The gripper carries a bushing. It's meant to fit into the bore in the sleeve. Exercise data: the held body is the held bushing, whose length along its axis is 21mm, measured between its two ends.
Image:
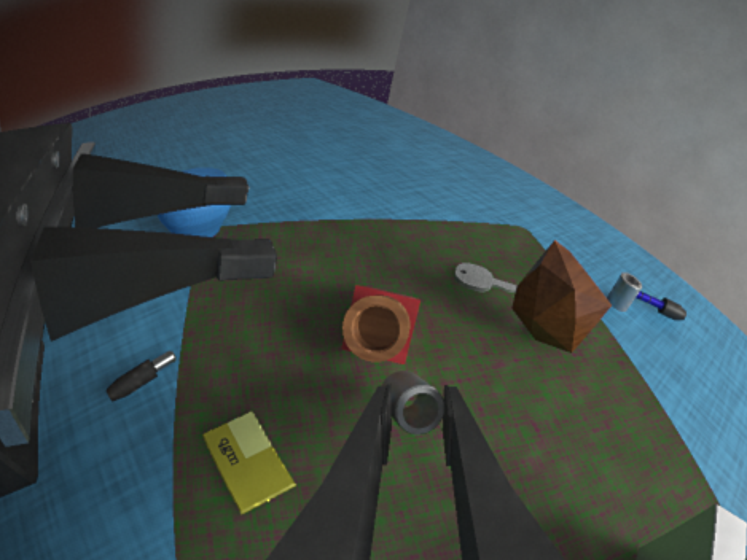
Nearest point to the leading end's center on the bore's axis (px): (372, 332)
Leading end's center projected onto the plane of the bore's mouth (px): (403, 385)
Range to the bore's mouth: 15.7 cm
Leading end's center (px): (402, 392)
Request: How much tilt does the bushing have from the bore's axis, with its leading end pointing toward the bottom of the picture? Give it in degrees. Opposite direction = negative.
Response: -2
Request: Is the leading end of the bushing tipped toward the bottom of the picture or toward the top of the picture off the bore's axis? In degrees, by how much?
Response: Up, 2 degrees
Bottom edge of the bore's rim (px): (376, 351)
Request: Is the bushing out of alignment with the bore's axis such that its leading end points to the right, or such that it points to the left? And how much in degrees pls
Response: Left, 19 degrees
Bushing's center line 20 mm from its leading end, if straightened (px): (399, 408)
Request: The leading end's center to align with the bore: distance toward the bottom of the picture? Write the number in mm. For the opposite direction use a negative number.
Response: -22.6
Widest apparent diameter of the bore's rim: 45 px
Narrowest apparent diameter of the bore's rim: 44 px
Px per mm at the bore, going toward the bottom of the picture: 2.6
